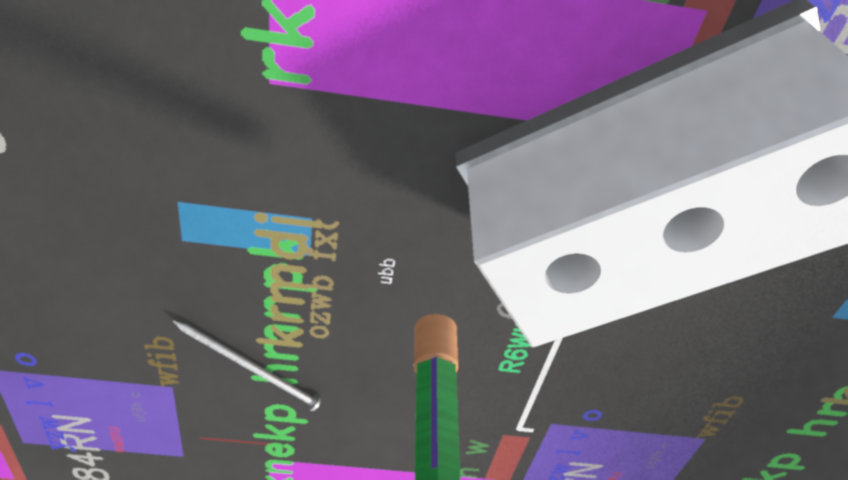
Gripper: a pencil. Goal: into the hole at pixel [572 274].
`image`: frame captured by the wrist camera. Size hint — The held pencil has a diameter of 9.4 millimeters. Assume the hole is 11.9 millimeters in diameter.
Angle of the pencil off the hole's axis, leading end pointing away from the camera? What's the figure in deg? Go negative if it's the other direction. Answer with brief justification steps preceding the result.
If it were straight, the pencil would be seen about 48° from end-on
It's seen about 48° from end-on
Its rear end leans 48 - 48 = 0°
Answer: 0

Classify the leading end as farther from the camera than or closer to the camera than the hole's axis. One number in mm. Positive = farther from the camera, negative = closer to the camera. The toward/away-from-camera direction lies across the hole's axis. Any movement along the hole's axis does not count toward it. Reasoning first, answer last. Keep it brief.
Leading end at [435, 325], hole at [572, 274]
Gap along the axis ≈ 1.3 mm
Pushed straight in, it lands at [435, 320]
Its miss has a component of 31.9 px farther from the camera
Scale that way ≈ 3.19 px/mm
Offset = 31.9 / 3.19 = 10.0 mm
Answer: 10.0

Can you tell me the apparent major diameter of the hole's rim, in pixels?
57

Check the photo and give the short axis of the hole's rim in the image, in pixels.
40

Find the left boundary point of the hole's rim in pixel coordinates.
[544, 277]

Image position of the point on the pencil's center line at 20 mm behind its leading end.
[436, 399]

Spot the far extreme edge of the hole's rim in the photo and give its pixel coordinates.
[573, 293]

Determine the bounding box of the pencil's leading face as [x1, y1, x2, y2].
[419, 313, 451, 335]

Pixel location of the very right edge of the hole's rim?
[601, 270]

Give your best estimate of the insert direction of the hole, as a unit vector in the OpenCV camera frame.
[0.01, -0.65, 0.76]

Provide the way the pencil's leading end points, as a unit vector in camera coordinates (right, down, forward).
[0.01, -0.65, 0.76]

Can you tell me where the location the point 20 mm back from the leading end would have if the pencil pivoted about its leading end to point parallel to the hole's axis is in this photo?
[436, 399]
